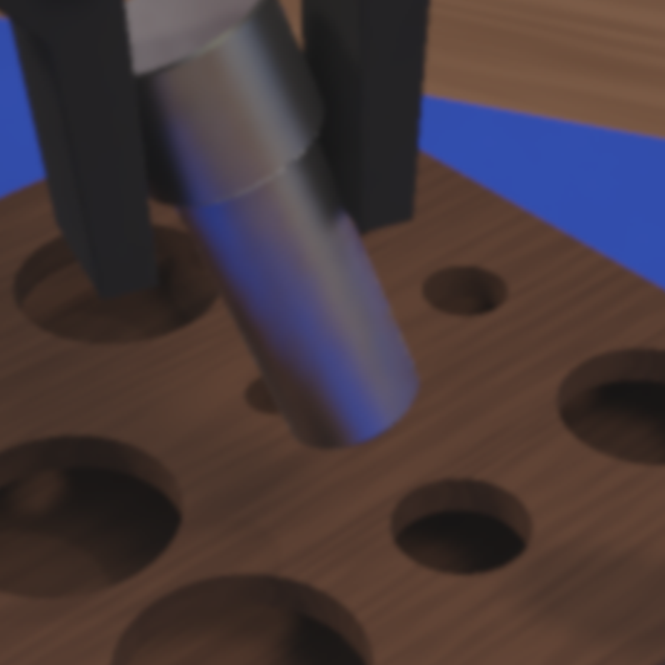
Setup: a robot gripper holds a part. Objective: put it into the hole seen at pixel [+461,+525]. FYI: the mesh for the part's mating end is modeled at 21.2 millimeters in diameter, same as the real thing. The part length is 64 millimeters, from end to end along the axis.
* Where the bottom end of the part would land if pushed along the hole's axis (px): (358, 545)

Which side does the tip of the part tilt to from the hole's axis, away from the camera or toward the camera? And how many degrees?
1° toward
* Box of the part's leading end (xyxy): [303, 371, 411, 449]
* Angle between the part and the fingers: 21°
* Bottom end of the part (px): (357, 409)
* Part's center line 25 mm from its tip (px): (293, 275)

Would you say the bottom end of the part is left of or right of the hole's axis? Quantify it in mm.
17.0 mm left

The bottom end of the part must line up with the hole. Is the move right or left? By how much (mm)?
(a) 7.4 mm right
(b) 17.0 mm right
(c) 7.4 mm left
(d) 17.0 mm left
b
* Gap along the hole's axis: 28.0 mm

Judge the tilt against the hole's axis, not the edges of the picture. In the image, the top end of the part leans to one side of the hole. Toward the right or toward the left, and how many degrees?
Toward the left, 21°

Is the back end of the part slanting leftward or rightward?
It slants leftward.
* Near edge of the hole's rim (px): (461, 575)

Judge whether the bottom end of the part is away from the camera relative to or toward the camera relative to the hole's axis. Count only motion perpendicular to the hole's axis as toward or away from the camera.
Toward

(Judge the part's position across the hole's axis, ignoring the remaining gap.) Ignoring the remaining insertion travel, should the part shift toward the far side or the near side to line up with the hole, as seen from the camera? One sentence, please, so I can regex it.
It should shift toward the far side.
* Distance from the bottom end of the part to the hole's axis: 17.9 mm
